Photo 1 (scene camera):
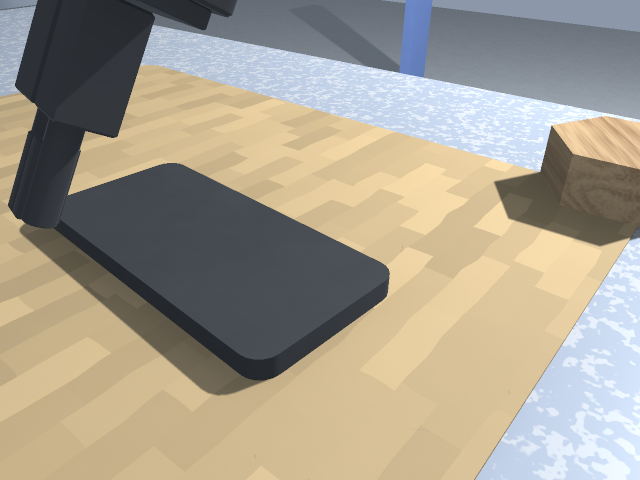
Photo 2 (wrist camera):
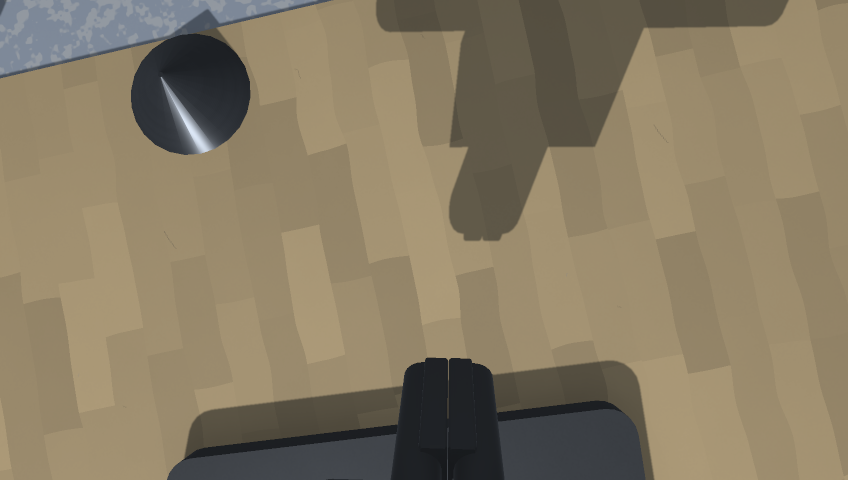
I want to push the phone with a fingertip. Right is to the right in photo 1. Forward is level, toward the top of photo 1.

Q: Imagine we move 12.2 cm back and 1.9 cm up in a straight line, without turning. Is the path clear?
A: Yes.
